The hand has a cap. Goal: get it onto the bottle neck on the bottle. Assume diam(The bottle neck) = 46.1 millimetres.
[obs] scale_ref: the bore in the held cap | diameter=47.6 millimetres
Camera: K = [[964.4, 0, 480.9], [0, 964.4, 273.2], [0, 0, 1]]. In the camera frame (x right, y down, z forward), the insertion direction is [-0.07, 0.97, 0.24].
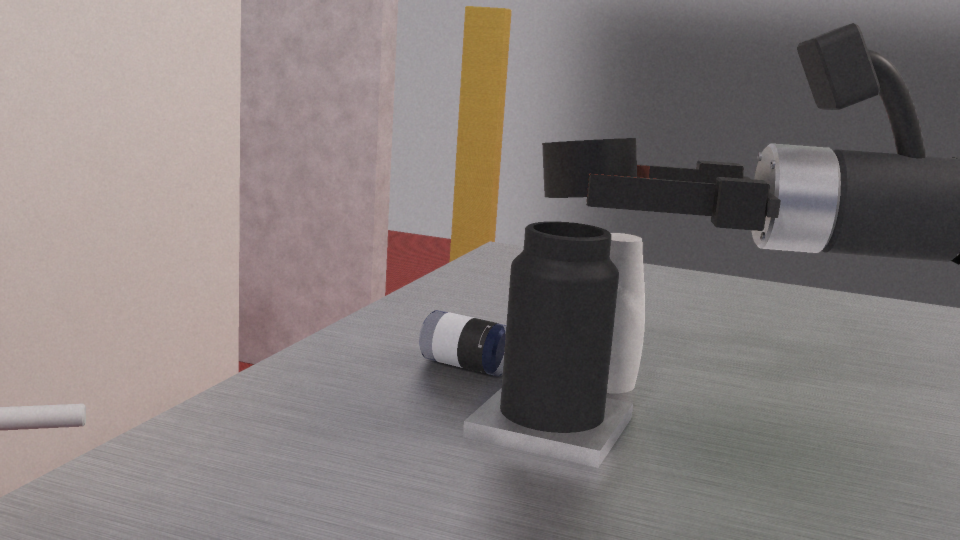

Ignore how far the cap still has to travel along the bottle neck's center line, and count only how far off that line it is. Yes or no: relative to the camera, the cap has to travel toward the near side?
Yes
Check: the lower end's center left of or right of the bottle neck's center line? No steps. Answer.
right
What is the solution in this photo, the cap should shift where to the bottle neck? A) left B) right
A
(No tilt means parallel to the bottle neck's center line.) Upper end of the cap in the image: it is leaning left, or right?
left
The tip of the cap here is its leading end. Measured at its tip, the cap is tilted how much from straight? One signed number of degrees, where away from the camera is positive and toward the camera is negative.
-7°
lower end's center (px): (590, 194)
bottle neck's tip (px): (568, 229)
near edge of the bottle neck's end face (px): (567, 238)
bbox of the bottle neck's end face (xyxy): [527, 221, 609, 238]
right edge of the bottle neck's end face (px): (610, 233)
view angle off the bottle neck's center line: 79 degrees
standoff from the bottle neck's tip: 14.7 mm
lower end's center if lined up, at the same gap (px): (570, 202)
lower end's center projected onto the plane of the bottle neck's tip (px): (588, 220)
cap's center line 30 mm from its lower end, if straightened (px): (596, 141)
